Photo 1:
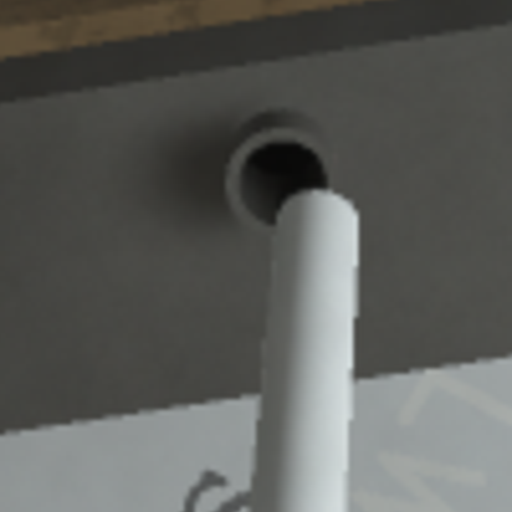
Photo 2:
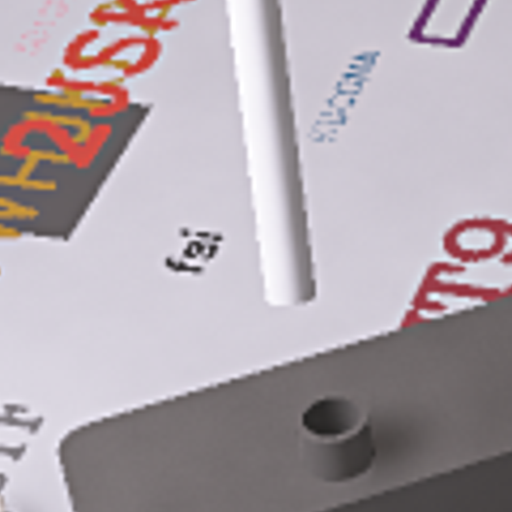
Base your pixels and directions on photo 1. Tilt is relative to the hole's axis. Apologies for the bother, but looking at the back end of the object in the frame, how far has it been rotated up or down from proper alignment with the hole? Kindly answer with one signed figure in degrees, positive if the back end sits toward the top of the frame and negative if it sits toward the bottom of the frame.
-20°

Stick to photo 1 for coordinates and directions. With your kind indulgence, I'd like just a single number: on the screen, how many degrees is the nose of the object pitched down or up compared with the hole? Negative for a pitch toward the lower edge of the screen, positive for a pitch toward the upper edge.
+20°

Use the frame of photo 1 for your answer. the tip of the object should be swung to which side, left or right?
left

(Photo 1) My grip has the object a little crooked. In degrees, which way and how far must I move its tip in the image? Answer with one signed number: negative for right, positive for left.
4°

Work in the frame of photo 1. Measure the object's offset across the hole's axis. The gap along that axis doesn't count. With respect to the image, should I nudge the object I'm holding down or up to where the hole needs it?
down

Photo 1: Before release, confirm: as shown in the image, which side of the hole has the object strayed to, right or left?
Right

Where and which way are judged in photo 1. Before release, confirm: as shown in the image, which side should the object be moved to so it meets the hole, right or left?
Left

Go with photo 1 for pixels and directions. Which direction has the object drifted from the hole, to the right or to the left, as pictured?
It has drifted to the right.
